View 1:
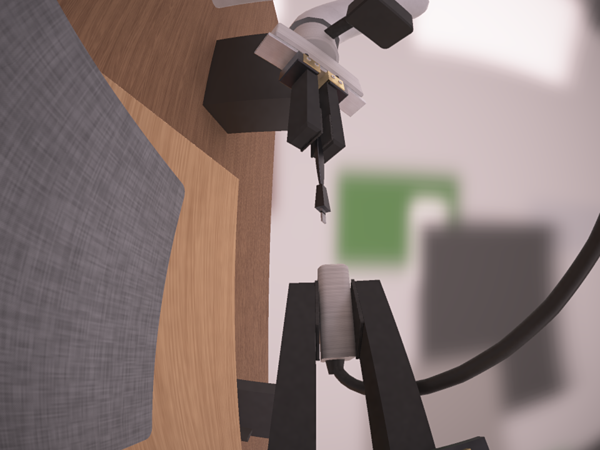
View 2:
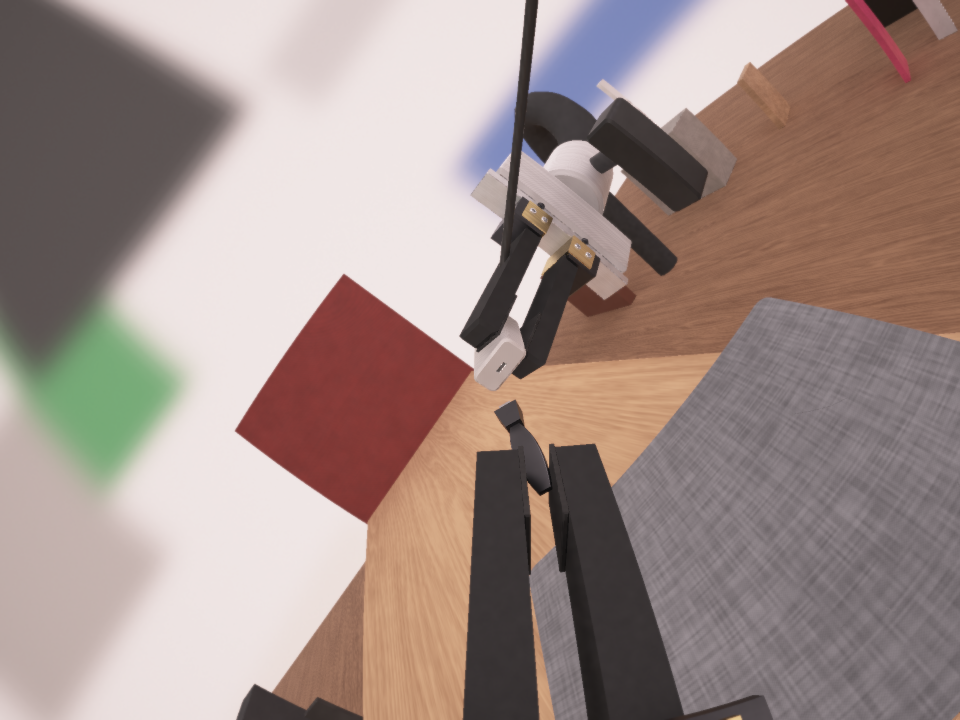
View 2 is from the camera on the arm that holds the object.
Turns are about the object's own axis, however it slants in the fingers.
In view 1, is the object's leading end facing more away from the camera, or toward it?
Toward

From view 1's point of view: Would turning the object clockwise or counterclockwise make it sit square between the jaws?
Counterclockwise
